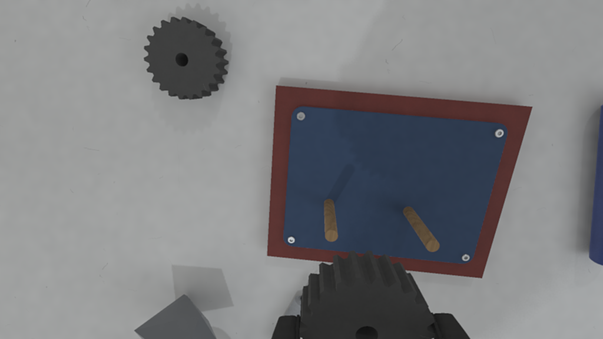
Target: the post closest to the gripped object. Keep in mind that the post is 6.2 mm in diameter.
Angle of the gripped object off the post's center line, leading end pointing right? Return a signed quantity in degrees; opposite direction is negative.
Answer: -1.6
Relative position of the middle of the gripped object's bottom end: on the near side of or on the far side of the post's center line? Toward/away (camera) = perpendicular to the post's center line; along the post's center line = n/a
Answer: Far side
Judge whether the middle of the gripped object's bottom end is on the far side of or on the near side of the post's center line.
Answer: Far side
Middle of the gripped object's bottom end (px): (359, 301)
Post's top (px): (331, 235)
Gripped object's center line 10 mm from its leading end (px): (364, 323)
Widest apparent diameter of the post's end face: 13 px
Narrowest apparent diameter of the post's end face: 11 px
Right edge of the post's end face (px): (337, 235)
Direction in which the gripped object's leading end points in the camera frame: [0.03, -0.27, 0.96]
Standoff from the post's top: 38 mm
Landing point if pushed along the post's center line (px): (349, 246)
